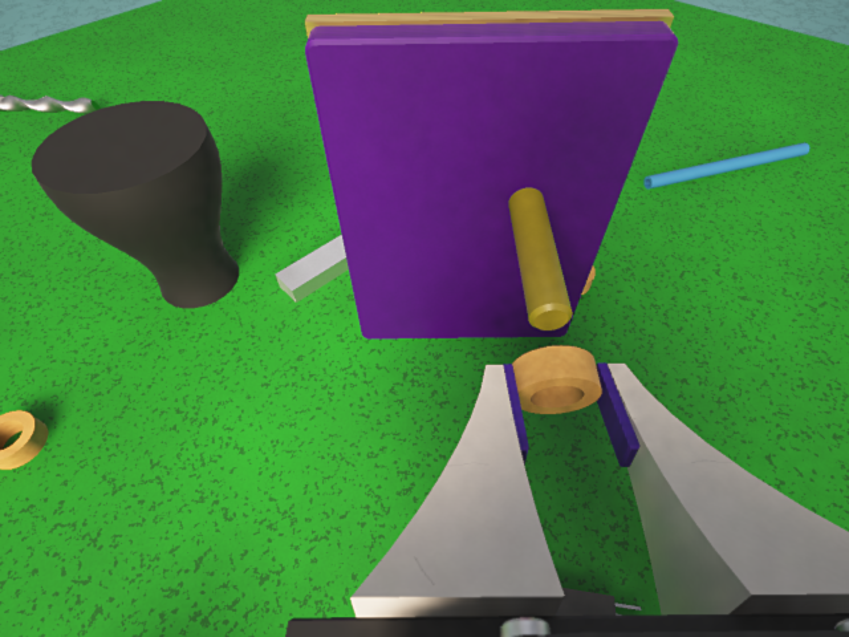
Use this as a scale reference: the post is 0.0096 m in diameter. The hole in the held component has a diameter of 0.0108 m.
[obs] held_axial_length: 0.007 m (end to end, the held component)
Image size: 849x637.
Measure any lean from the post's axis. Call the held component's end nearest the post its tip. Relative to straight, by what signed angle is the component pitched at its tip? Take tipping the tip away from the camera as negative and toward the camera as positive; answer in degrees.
+3°

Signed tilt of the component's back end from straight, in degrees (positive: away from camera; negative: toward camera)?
+3°

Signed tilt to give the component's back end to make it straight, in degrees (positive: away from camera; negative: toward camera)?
-3°

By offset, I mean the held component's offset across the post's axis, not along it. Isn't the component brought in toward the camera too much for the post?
No

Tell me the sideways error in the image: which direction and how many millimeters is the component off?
Left, 2 mm
